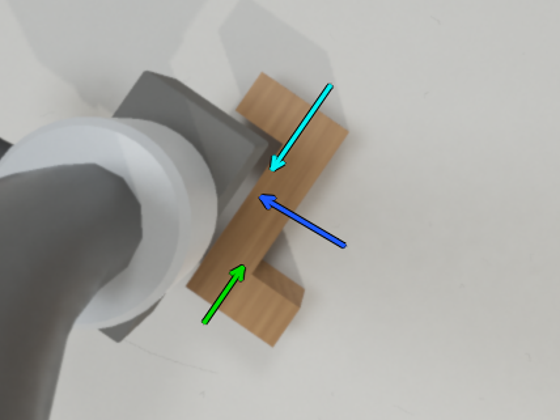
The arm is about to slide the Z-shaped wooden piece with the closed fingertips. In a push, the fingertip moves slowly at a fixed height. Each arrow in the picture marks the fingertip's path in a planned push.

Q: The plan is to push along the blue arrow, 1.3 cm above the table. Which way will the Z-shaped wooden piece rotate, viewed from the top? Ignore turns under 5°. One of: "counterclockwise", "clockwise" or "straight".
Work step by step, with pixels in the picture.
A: The push goes from [343, 245] to [262, 197].
In the picture, it goes mostly left.
The center of mass is at [271, 204].
The push's line passes through the center of mass.
Pushing left, through the center of mass, slides it with almost no turn.
Answer: straight
